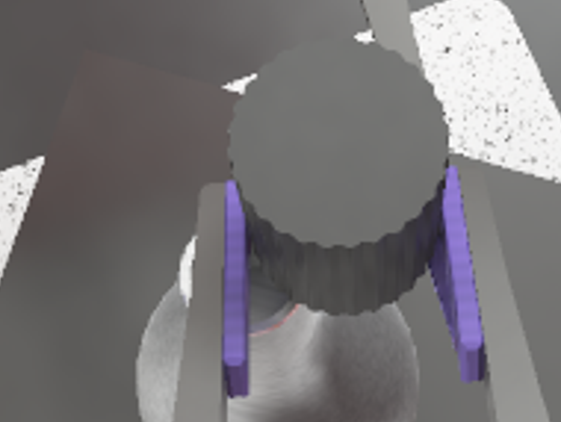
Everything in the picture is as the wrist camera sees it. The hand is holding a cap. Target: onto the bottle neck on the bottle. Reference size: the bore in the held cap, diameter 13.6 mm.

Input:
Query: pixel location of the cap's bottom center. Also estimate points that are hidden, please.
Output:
(344, 224)
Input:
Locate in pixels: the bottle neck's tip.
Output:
(243, 272)
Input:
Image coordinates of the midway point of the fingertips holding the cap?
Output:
(342, 190)
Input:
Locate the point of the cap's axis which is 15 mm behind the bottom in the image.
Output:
(341, 174)
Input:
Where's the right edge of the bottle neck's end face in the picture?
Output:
(309, 272)
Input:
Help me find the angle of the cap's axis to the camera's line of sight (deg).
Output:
16
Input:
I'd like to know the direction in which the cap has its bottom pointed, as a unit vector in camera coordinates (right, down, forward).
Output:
[0.01, 0.28, 0.96]
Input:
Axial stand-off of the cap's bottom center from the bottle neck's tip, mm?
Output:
Unclear from nearly end-on: probably 0 to 9 mm. A look from the side would settle it.
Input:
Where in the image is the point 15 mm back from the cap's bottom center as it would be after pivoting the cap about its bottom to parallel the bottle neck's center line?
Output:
(341, 174)
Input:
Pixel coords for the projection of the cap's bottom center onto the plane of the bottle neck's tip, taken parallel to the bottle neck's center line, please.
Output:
(345, 232)
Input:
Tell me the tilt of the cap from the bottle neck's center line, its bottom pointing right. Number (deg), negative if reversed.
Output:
0
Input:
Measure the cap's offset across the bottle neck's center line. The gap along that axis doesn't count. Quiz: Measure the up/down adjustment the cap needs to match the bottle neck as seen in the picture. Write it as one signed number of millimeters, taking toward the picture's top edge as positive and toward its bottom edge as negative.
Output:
-3.8 mm
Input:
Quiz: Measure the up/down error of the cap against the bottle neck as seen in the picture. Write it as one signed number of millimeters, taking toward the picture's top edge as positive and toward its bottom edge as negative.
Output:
+3.8 mm
